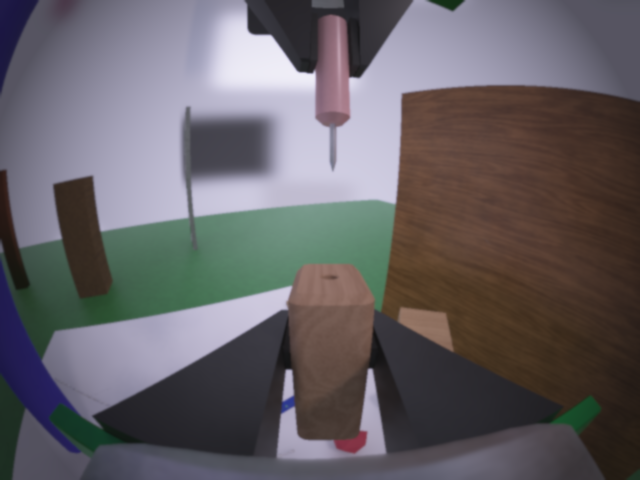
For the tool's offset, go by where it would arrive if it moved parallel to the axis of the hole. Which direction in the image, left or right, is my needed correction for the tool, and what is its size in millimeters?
Left, 0.8 mm
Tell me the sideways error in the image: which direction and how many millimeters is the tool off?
Right, 0.8 mm
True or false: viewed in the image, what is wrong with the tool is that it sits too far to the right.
True
